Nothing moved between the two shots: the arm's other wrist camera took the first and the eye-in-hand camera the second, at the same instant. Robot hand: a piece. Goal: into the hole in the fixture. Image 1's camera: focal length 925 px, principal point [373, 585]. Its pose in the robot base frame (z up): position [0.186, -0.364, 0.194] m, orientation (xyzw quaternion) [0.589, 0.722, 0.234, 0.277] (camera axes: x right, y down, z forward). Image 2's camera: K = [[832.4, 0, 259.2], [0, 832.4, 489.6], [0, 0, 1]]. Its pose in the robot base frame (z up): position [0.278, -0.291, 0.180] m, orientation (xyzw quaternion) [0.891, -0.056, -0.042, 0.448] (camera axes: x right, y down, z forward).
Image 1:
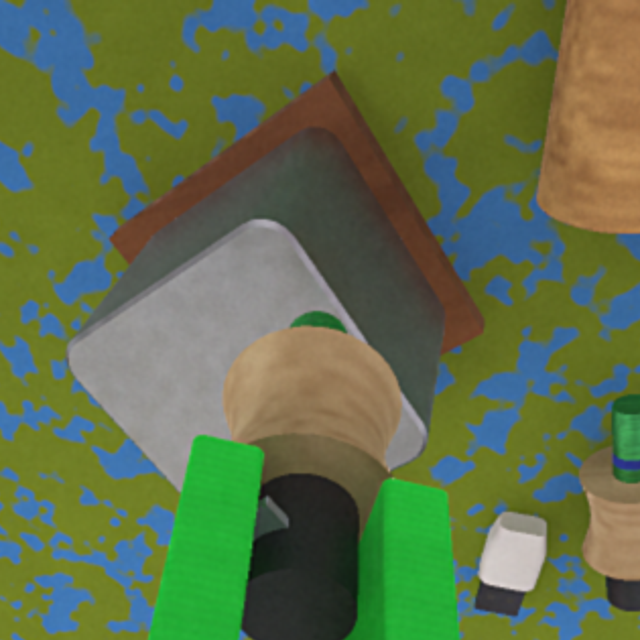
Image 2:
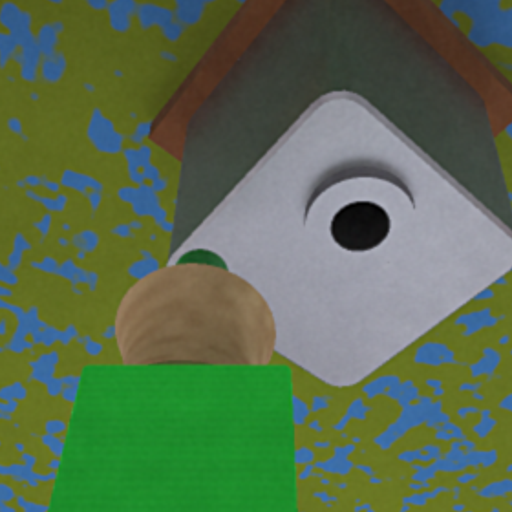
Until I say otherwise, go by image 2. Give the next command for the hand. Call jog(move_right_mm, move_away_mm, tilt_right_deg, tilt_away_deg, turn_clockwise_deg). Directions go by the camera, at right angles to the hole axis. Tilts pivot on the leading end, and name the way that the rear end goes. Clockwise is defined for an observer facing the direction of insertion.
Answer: jog(26.8, -1.1, -1, 8, 0)
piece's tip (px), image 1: [318, 337]
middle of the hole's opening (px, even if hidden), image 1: [299, 441]
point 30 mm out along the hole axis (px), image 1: [262, 549]
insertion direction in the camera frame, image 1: [0.12, -0.66, 0.74]
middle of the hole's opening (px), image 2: [360, 226]
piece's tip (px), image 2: [201, 272]
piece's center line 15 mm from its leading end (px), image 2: [196, 324]
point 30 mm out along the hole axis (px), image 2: [369, 349]
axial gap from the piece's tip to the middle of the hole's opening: 11.0 mm
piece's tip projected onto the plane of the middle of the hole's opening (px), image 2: [205, 231]
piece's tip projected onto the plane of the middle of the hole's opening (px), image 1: [329, 304]
